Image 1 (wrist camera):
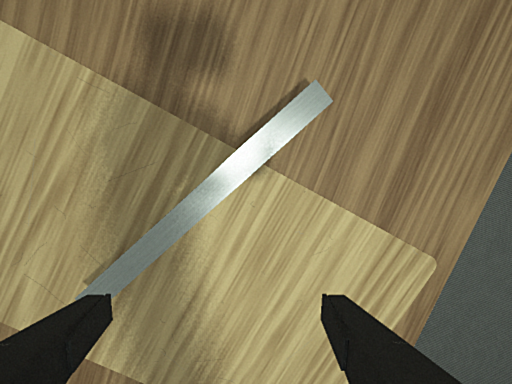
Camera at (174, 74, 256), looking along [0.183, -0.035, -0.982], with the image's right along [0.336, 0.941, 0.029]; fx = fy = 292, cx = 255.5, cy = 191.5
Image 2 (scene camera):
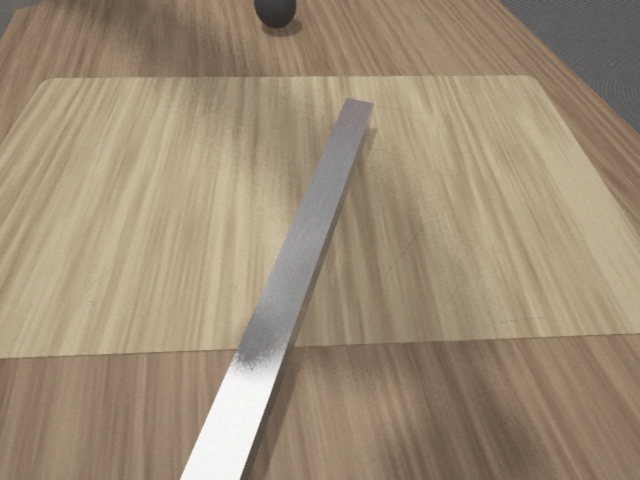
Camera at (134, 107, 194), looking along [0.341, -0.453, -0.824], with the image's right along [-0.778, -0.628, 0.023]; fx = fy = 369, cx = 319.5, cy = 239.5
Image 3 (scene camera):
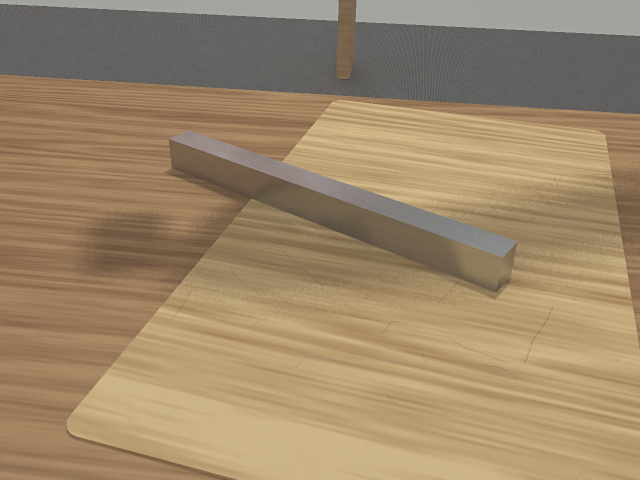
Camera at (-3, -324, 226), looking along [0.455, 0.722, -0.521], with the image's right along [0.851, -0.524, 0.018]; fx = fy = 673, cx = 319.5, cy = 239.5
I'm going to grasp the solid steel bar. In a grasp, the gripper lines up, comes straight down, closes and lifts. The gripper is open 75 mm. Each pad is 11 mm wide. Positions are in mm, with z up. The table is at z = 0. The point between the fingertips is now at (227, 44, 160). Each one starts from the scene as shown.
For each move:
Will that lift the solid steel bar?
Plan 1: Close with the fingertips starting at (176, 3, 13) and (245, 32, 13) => Yes.
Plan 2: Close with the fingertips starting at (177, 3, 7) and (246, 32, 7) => Yes.
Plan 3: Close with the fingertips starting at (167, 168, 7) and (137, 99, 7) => No.
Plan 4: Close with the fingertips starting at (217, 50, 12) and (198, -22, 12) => No.
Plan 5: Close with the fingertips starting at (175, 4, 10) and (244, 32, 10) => Yes.
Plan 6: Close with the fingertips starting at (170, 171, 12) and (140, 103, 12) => No.
